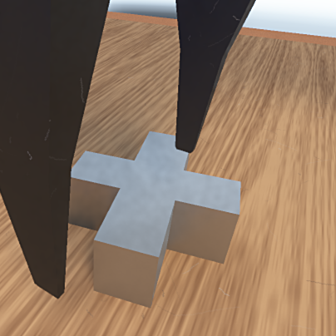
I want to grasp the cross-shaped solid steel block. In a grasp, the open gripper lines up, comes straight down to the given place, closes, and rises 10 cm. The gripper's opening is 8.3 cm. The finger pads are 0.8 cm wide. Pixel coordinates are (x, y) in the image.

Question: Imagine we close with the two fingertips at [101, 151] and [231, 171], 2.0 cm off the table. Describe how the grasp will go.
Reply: It swings in the fingers, since they grip too far from its center of mass.
